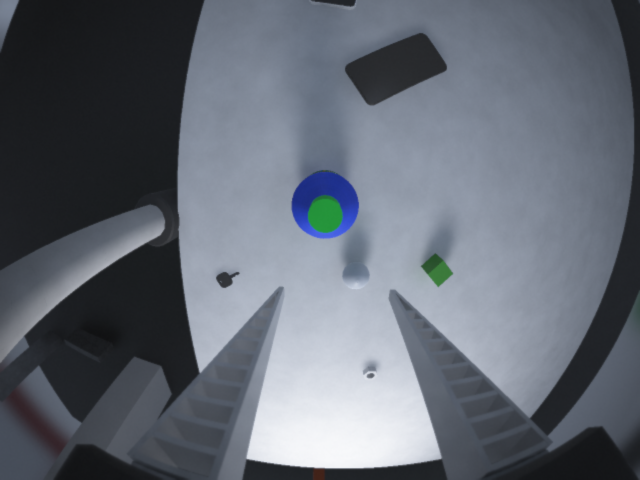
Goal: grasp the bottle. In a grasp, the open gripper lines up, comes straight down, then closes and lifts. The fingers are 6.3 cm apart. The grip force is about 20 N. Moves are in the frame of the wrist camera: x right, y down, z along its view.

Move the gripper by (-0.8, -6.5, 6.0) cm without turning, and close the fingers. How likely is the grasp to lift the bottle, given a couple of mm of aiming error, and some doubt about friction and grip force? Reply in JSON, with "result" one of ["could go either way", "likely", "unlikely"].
{"result": "could go either way"}

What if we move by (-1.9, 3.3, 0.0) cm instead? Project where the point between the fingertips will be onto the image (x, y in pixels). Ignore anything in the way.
(305, 345)

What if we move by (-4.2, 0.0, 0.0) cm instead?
(266, 292)
